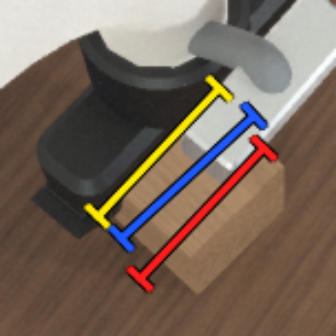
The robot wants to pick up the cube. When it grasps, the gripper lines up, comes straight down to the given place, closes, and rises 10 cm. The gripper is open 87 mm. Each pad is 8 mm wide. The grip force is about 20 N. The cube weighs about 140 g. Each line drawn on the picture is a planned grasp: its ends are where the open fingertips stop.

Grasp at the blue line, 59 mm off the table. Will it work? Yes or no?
Yes
